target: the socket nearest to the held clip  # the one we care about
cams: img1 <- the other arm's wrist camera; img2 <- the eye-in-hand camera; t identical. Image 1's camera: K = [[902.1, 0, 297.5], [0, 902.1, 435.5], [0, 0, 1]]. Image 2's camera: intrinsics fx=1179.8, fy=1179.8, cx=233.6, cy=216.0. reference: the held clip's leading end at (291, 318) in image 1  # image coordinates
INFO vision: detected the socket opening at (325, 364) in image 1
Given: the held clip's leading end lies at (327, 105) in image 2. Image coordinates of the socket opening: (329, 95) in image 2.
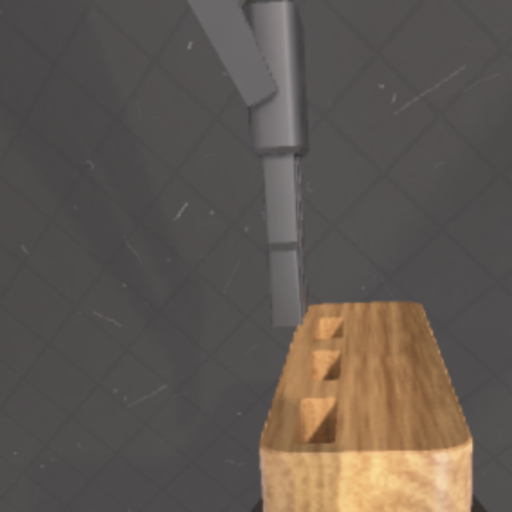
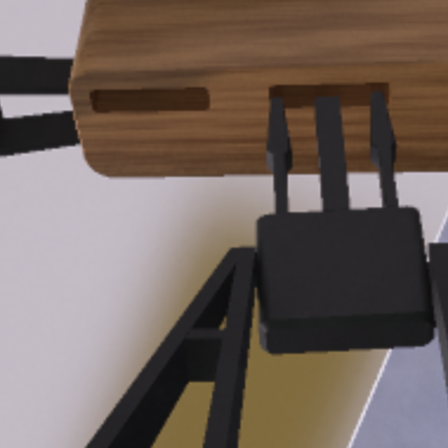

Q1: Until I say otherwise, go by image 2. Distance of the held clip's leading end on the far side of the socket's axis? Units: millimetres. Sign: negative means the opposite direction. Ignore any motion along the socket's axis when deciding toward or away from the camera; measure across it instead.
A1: -5.6

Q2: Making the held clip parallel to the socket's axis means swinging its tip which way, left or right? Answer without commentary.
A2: right

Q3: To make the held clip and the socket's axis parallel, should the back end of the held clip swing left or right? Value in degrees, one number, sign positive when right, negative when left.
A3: -3

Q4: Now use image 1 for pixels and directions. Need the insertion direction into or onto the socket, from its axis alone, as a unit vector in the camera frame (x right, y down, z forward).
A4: [0.04, 0.95, 0.31]

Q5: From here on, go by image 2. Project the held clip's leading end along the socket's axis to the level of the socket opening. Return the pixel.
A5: (326, 72)

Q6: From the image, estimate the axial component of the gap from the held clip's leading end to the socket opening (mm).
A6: 8.6

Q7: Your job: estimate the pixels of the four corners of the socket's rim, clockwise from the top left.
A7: (268, 85), (391, 82), (390, 105), (270, 108)

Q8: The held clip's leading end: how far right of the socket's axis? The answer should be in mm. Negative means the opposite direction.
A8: -0.5

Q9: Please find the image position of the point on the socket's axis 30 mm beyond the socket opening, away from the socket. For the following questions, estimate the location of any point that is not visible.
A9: (331, 221)

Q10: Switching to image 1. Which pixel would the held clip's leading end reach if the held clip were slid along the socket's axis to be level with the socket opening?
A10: (293, 366)

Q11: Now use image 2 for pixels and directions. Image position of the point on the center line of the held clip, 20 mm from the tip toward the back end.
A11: (334, 190)

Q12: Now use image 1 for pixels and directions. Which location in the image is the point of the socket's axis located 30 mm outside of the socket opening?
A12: (318, 189)

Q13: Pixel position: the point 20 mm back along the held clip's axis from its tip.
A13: (284, 199)

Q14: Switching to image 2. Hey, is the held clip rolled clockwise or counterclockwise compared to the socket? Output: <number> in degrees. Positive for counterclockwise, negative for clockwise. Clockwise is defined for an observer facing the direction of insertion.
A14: 0

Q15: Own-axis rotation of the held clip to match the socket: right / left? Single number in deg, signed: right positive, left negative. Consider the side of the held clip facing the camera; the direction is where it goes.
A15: 0
